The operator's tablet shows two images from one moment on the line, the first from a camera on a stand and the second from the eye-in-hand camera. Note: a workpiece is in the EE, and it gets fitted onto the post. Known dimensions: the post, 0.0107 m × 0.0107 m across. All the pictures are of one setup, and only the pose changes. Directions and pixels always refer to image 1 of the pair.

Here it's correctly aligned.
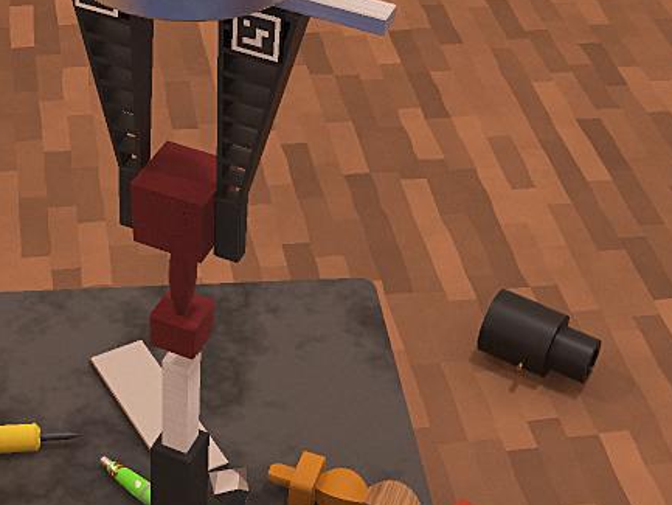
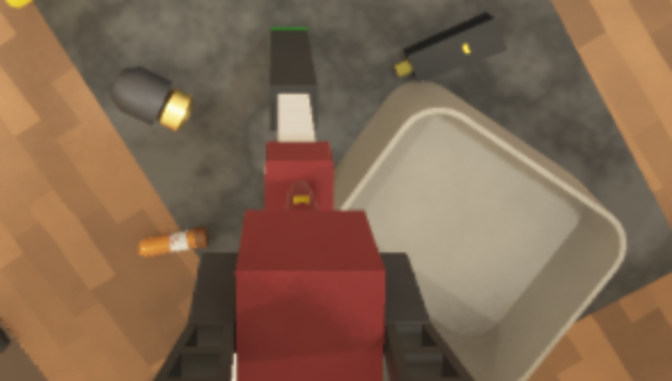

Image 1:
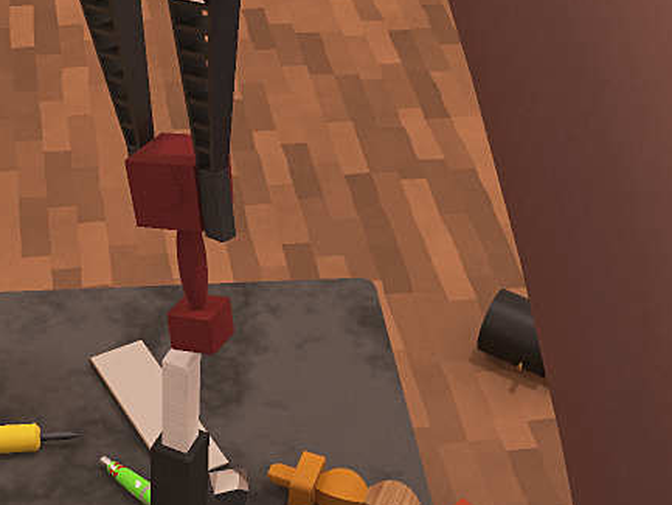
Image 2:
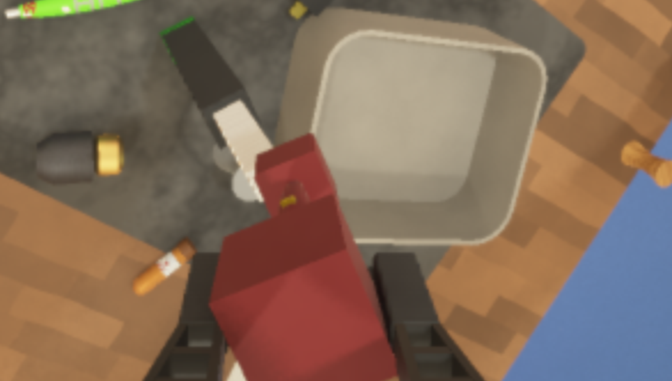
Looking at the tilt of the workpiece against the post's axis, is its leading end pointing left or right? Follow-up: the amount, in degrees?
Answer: 8 degrees right
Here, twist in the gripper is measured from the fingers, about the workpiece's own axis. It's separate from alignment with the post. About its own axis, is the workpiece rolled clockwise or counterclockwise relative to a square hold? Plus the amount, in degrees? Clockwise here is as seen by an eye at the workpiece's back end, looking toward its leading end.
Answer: 23 degrees counterclockwise
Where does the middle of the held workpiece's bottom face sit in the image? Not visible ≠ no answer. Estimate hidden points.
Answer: (203, 340)
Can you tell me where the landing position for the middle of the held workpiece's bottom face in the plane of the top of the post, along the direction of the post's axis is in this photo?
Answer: (202, 356)
